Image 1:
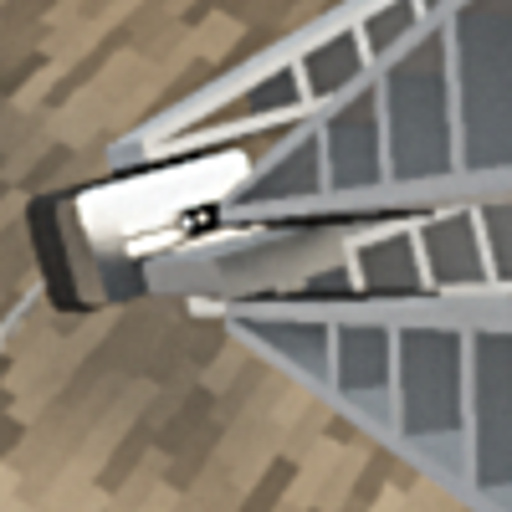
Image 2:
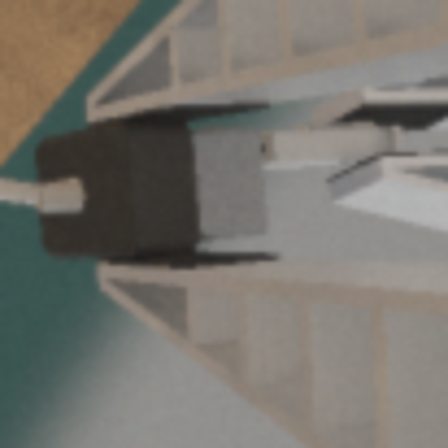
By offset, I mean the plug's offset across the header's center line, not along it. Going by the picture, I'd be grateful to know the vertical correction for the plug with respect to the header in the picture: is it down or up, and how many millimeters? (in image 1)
Up, 5.3 mm
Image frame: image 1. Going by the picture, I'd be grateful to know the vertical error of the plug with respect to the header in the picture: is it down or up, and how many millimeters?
Down, 5.3 mm
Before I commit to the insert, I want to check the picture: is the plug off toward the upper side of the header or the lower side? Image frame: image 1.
It's off toward the lower side in the picture.
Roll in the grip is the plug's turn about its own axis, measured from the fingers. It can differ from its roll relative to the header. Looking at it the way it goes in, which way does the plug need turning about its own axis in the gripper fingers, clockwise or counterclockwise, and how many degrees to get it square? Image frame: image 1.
13° clockwise
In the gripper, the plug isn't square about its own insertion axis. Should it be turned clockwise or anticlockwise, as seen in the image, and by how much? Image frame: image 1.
clockwise, 13°
